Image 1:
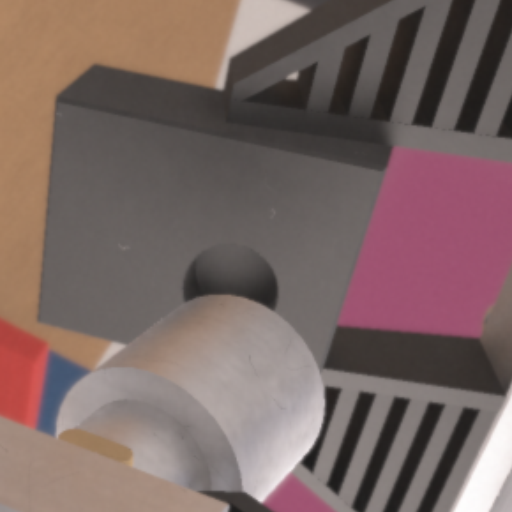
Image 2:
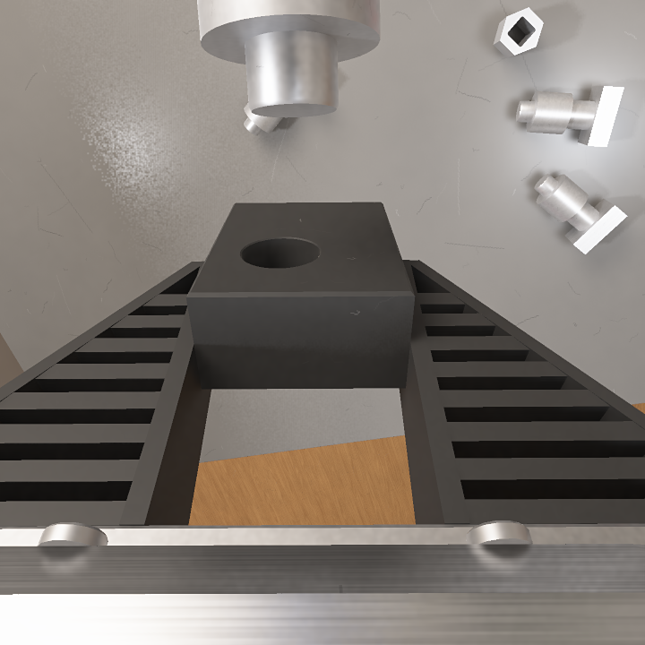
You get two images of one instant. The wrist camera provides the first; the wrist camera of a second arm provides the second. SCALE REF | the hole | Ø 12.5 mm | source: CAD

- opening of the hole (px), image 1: [229, 292]
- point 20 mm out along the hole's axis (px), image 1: [193, 364]
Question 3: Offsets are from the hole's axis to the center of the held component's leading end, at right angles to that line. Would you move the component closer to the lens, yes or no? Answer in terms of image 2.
No
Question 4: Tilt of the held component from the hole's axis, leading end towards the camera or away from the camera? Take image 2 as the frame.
towards
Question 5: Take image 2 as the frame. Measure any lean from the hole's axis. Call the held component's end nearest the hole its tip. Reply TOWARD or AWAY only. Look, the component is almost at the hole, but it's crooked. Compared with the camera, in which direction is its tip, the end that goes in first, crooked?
TOWARD
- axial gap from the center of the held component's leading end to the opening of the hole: 21.6 mm
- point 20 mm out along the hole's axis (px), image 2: [273, 115]
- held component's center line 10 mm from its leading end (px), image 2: [289, 19]
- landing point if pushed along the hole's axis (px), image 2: [299, 272]
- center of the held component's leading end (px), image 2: [294, 111]
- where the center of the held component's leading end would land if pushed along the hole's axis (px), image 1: [293, 282]
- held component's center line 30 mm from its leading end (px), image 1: [116, 494]
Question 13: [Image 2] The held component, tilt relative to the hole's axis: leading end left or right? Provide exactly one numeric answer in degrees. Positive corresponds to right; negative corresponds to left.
0.4
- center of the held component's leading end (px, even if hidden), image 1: [262, 362]
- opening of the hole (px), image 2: [280, 251]
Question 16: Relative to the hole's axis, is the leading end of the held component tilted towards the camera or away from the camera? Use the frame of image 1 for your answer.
towards
